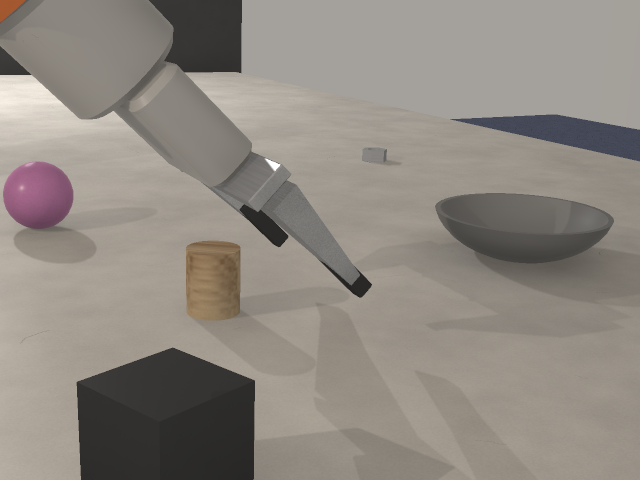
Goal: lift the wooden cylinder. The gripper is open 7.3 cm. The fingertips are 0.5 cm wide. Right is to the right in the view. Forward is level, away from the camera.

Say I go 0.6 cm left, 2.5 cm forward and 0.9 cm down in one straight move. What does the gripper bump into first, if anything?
Nothing
